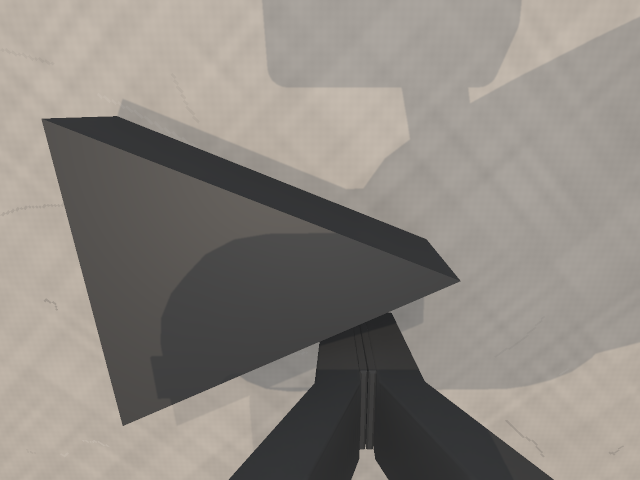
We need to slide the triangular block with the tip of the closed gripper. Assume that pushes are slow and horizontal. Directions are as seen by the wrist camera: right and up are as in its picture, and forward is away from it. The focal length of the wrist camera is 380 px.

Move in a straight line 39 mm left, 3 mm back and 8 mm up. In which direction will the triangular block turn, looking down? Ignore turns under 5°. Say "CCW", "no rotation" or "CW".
CW

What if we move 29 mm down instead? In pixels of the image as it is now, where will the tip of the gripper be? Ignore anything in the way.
(356, 442)

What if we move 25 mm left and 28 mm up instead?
(273, 254)
